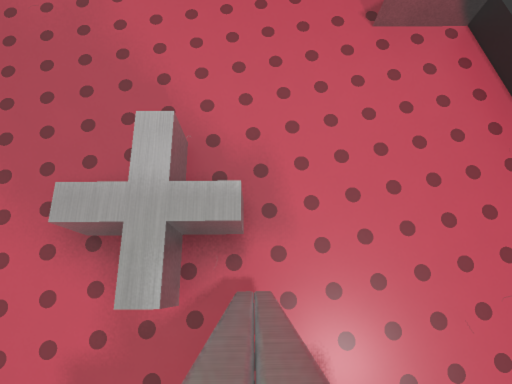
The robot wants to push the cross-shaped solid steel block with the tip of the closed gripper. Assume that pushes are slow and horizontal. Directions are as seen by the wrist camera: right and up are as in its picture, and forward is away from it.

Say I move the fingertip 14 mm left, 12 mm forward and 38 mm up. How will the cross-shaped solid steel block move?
It slides, and turns counterclockwise by about 20° (seen from above).

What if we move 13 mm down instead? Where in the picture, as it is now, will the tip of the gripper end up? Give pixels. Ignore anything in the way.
[254, 335]

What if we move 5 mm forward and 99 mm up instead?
[254, 36]

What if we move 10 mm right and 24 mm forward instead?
[276, 282]
